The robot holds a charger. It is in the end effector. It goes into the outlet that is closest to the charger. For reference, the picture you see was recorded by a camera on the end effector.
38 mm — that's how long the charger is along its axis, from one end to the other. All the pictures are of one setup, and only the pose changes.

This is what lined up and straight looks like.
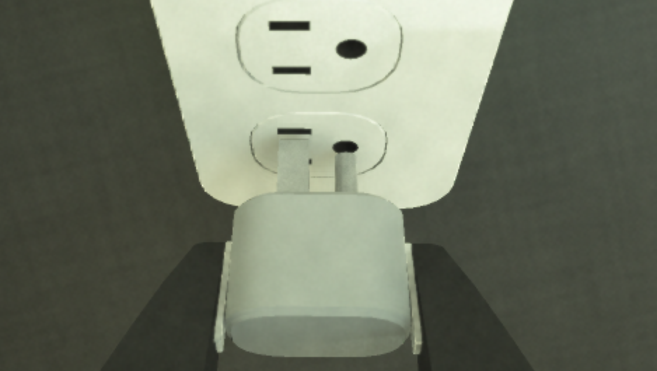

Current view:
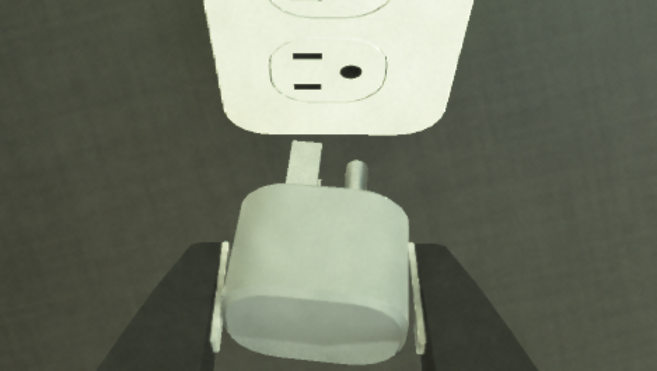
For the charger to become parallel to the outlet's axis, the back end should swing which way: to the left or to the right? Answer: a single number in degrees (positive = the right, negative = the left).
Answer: 5

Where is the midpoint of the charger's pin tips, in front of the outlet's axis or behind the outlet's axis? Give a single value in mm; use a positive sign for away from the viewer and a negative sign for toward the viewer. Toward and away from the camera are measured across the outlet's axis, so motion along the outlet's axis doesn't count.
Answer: -5.6

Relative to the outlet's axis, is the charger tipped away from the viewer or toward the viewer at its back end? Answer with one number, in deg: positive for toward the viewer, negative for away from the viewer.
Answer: 8

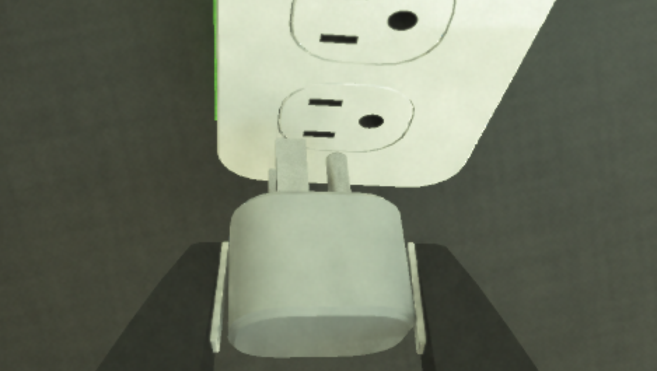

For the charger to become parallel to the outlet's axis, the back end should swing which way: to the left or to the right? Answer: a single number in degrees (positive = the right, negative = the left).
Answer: -3

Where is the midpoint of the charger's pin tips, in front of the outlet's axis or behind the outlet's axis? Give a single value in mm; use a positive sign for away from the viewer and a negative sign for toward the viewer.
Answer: 1.5

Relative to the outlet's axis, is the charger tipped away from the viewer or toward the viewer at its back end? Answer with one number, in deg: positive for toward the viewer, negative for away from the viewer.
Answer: 0

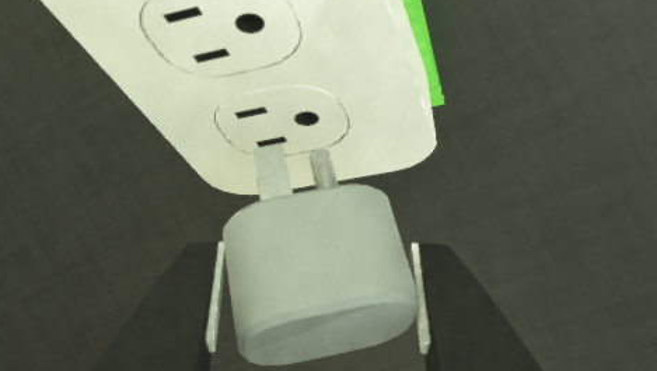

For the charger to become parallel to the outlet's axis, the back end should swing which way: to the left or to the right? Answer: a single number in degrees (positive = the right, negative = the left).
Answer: -11

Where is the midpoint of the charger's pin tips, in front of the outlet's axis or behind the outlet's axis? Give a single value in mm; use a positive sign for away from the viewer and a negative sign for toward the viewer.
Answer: -2.3

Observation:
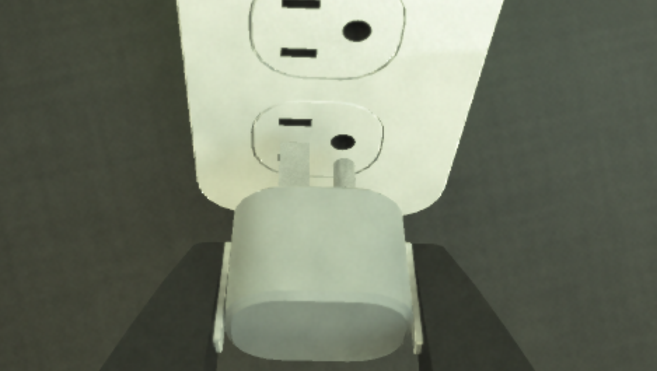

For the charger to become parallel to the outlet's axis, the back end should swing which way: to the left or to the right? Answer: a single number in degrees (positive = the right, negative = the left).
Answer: 0

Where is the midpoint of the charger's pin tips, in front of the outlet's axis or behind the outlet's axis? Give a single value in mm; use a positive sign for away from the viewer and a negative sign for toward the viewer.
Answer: -0.2

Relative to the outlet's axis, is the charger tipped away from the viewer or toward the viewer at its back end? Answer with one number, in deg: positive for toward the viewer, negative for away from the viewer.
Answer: 0

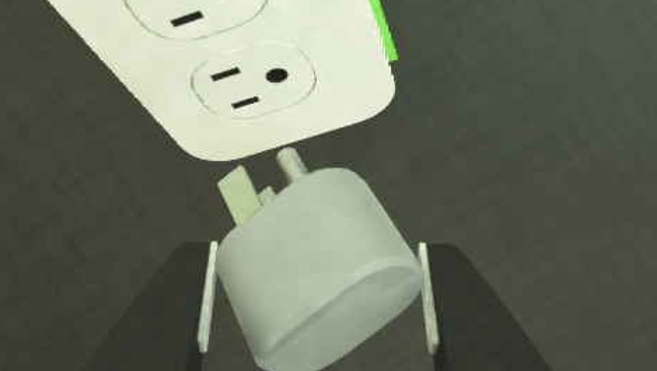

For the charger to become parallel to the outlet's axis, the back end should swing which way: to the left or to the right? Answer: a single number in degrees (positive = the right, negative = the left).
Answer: -18

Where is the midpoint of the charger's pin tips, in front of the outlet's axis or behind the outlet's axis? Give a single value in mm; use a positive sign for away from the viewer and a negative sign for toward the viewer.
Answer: -3.7

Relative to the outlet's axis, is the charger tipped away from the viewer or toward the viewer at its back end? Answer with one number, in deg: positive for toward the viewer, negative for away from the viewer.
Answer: 5

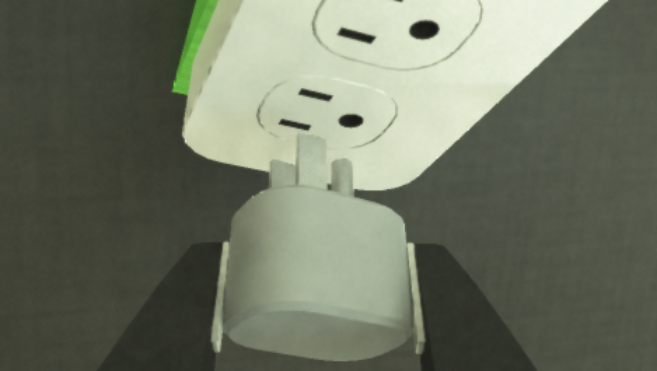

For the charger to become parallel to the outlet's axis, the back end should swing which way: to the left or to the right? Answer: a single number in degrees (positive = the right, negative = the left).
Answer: 0

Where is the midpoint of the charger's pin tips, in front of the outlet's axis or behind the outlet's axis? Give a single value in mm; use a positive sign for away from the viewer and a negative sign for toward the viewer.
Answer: 3.1

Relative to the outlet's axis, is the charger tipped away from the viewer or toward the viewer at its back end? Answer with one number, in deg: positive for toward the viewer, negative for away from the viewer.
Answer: 1
